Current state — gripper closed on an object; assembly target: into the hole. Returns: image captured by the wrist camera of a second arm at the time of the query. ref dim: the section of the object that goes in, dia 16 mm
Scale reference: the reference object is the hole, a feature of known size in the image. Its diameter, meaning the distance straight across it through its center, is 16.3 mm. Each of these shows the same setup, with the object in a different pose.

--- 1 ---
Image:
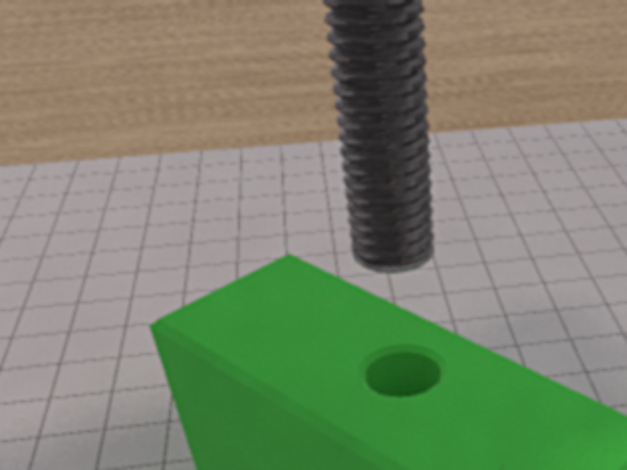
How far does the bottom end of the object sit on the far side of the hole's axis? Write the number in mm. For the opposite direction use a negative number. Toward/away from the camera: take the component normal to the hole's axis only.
-0.1

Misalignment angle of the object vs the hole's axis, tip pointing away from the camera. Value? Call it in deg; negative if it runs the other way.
0

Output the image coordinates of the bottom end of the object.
(393, 253)

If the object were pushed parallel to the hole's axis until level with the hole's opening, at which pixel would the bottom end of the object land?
(402, 369)

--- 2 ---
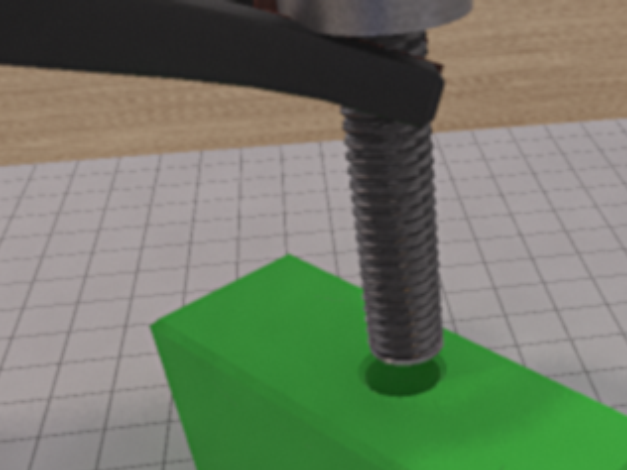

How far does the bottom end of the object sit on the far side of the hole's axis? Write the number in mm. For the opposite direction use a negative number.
1.3

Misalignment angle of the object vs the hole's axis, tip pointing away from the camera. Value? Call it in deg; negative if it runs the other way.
-1

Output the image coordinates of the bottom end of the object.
(406, 346)

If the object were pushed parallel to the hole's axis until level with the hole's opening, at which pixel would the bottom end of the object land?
(407, 365)

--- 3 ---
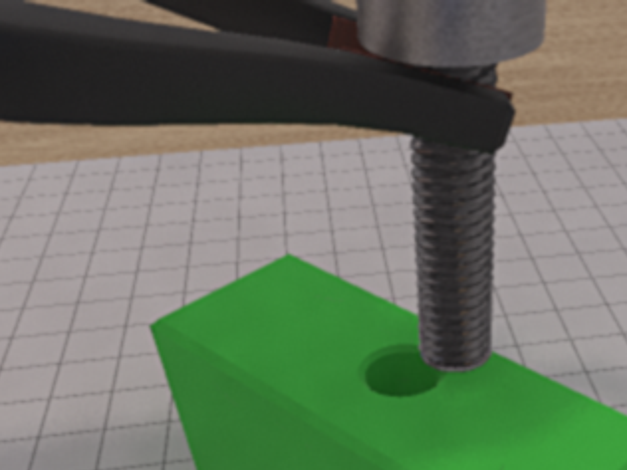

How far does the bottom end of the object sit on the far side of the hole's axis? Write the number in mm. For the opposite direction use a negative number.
4.8

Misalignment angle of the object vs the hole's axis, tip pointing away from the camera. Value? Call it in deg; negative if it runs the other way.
1

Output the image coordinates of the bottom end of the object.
(455, 352)

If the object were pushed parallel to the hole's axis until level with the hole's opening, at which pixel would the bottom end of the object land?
(455, 353)

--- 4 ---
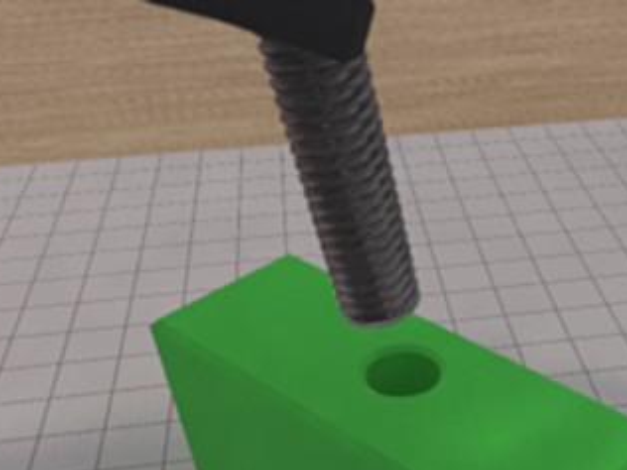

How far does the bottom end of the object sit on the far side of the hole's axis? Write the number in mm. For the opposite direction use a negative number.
-6.0

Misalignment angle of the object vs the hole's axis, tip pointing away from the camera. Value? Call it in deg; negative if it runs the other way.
4

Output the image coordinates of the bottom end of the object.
(381, 304)

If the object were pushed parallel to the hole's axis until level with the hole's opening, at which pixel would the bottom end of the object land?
(389, 388)

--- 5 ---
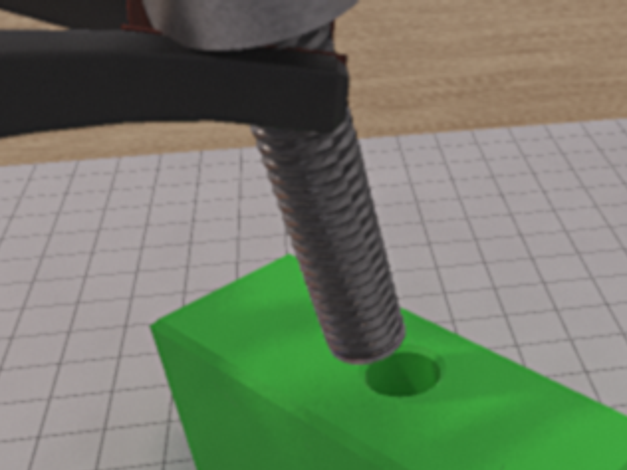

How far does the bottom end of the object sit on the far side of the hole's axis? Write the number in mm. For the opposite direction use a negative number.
-6.1

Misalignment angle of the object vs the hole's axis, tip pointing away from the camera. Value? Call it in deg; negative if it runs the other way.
8

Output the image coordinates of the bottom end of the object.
(367, 338)

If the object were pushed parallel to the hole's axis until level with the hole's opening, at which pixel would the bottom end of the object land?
(372, 389)
